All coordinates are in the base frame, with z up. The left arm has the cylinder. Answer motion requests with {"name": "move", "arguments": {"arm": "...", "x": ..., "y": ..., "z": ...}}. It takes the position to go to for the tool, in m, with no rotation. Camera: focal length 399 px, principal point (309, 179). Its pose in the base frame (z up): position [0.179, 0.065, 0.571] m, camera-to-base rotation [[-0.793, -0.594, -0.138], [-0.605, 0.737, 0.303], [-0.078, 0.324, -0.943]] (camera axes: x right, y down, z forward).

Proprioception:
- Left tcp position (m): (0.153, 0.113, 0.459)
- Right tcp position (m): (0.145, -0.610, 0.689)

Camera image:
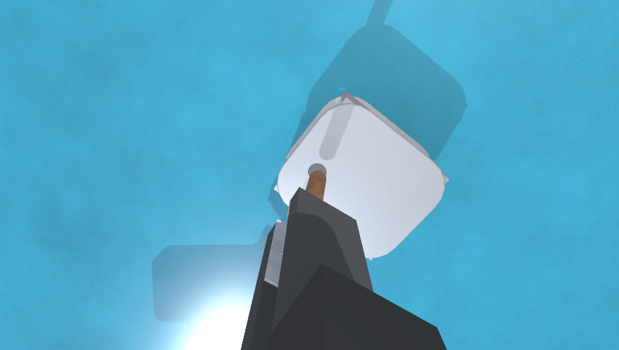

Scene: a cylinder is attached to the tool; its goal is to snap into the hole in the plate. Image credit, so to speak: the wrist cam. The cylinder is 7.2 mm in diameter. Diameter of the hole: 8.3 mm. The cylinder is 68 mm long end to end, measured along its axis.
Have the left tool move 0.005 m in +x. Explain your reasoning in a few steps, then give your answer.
Now at (0.153, 0.113, 0.459)
Move by (0.005, 0.000, 0.000)
x: 0.153 + 0.005 = 0.158
y: 0.113 + 0.000 = 0.113
z: 0.459 + 0.000 = 0.459
Final answer: {"name": "move", "arguments": {"arm": "left", "x": 0.158, "y": 0.113, "z": 0.459}}
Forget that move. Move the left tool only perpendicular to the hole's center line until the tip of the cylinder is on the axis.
{"name": "move", "arguments": {"arm": "left", "x": 0.154, "y": 0.113, "z": 0.459}}
